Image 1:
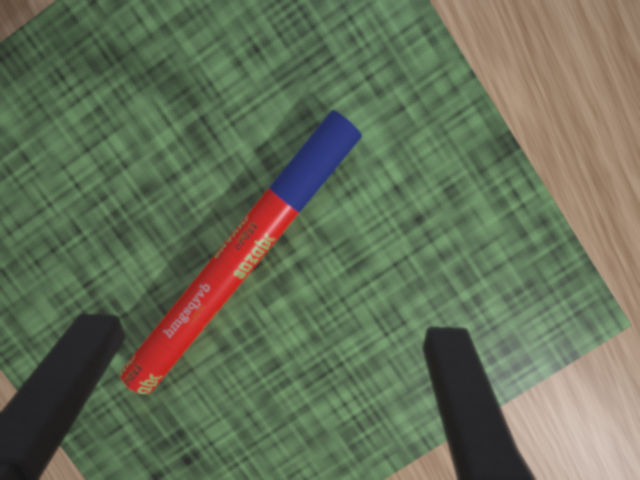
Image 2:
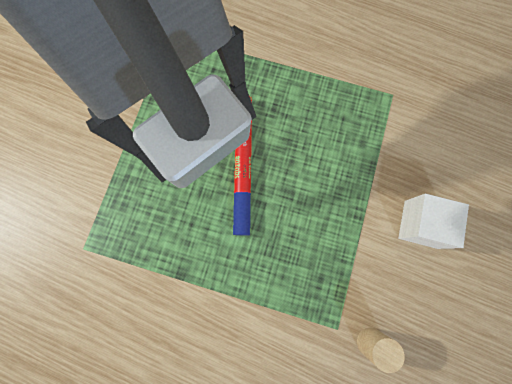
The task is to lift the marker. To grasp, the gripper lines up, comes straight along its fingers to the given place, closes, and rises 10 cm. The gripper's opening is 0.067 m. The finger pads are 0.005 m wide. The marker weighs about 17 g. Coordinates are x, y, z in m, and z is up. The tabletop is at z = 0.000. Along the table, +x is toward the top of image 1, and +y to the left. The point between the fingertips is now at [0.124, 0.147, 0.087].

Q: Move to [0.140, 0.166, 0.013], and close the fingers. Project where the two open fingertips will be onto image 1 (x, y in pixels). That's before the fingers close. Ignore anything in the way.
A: [166, 231] and [332, 237]

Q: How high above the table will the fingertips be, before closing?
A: 0.013 m

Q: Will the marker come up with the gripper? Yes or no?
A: No

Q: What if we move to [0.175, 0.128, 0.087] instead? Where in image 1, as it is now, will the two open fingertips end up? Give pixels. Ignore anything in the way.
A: [204, 90] and [522, 101]

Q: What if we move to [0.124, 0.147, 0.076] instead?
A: [145, 312] and [412, 322]

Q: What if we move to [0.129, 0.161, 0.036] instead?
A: [156, 267] and [349, 274]

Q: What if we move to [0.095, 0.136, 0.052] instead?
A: [217, 381] and [429, 389]

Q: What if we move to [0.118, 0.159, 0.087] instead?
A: [75, 353] and [373, 365]

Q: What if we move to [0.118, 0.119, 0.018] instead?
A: [281, 285] and [451, 292]
